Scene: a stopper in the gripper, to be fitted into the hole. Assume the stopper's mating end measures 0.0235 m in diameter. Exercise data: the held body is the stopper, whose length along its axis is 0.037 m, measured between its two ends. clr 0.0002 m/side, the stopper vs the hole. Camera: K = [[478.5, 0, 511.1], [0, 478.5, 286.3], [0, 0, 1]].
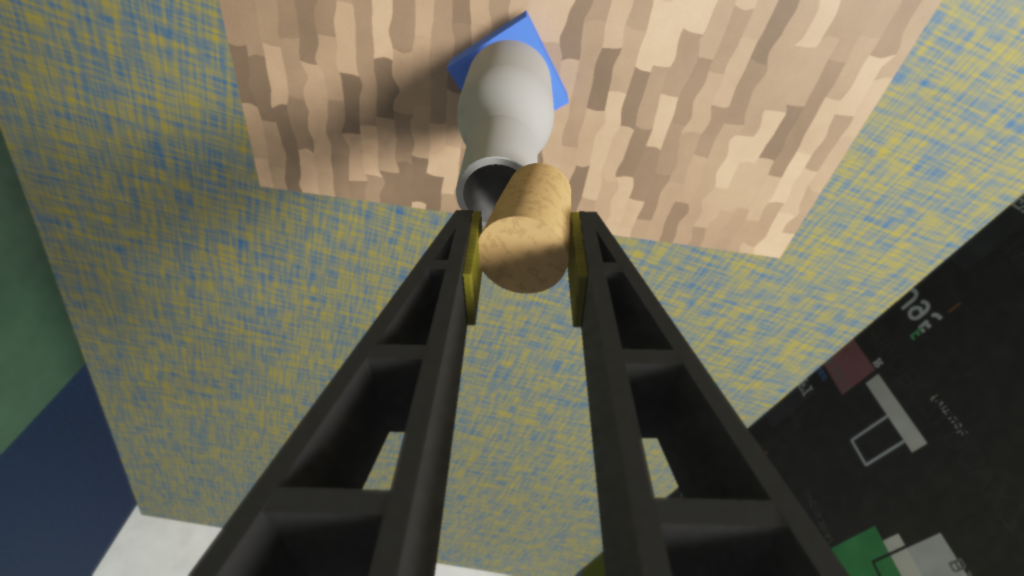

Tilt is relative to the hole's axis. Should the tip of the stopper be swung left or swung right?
It should be swung left.
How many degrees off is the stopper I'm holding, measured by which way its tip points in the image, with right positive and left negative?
8.1°
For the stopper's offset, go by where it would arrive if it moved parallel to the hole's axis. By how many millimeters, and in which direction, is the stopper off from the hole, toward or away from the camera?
7.1 mm toward the camera
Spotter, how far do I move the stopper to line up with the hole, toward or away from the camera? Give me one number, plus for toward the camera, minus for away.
-7.1 mm
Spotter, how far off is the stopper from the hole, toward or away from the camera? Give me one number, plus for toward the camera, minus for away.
+7.1 mm
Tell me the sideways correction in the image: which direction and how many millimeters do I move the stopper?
Left, 14.3 mm
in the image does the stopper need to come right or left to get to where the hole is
left
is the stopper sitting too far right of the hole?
yes
